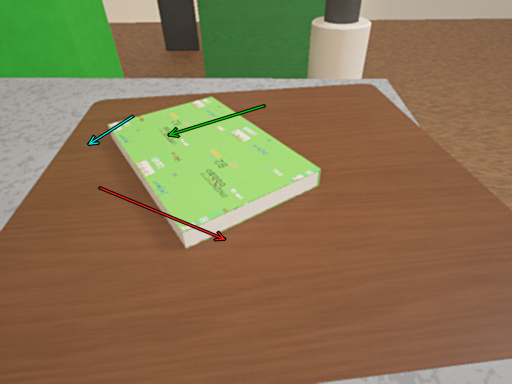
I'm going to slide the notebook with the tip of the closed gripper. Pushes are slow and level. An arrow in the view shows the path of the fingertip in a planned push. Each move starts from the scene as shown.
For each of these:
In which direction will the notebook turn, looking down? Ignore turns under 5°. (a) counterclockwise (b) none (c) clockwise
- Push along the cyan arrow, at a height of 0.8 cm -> a
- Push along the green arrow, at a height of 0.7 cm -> a
